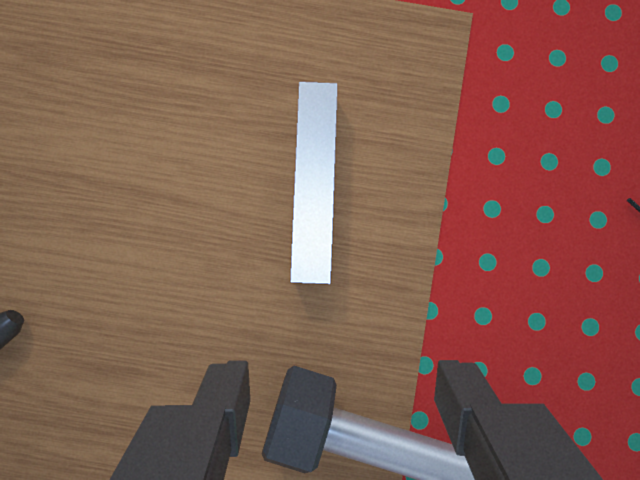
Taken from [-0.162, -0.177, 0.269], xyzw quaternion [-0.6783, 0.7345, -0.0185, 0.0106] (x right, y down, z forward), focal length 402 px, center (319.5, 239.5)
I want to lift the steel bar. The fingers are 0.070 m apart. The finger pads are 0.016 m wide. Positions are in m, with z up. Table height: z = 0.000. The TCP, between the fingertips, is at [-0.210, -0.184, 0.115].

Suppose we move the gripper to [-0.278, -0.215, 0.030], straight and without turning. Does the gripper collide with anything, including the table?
Yes

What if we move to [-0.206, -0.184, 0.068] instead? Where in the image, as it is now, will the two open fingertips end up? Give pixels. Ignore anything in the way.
[264, 344] and [406, 343]

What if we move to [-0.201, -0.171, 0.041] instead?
[248, 327] and [373, 326]

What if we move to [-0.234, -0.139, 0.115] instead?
[135, 455] and [323, 454]

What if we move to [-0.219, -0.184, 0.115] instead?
[251, 407] and [437, 406]

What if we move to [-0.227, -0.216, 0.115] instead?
[338, 420] and [523, 419]

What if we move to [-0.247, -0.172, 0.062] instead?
[248, 425] and [387, 424]

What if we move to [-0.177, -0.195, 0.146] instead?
[262, 300] and [492, 299]

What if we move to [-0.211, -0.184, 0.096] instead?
[257, 369] and [422, 369]
